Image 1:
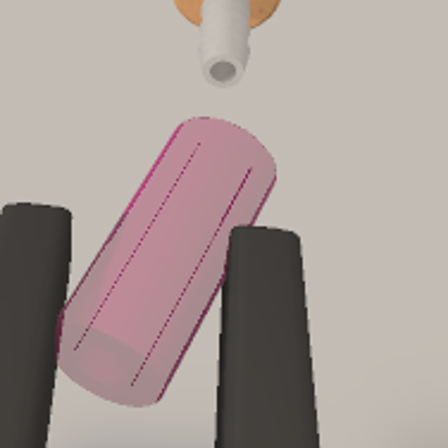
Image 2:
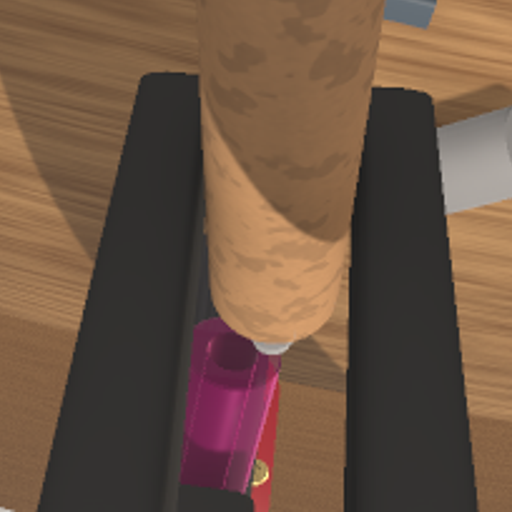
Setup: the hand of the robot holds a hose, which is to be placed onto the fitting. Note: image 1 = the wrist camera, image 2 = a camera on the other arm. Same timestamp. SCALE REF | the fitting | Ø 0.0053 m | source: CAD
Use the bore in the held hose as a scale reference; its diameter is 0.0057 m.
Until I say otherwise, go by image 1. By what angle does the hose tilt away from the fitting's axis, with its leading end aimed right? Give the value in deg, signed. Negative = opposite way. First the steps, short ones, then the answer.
Leading end at (224, 157)
20 mm back along its center line: (136, 310)
If it were straight, that would be at (219, 313)
The difference has a component of 83.8 px left
At about 11.64 px/mm, that's 83.8 / 11.64 = 7.2 mm
Its back end leans asin(7.2 / 20) = 21° that way, so its leading end points right
Answer: 21

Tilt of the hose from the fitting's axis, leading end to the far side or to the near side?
Near side

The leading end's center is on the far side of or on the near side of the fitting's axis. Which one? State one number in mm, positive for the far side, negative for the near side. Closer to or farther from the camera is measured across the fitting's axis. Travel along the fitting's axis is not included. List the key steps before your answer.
Image 1: leading end at (224, 157), fitting at (223, 71)
Image 2: leading end at (232, 351), fitting at (272, 337)
Let g be the gap along the axis, d the offset away from image 1's camera, and s the offset to the right in image 1
s ≈ 0.4 mm
In image 1 it looks 8.4 mm out along the axis: 0.62 g + 0.78 d = 8.4
In image 2 it looks -4.2 mm across the axis (right is positive): -0.99 d + 0.12 s = -4.2
Solving: g = 8.2 mm, d = 4.3 mm
Answer: 4.3
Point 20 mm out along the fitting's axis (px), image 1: (217, 212)
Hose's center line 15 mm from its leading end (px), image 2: (214, 428)
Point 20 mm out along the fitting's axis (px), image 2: (269, 393)
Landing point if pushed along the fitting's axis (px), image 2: (232, 326)
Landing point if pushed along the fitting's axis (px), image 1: (226, 104)

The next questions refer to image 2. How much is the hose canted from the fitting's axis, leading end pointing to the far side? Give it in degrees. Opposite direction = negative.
20

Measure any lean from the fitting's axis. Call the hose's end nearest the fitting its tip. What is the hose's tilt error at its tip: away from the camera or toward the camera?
The tip is off by 20° away from the camera.
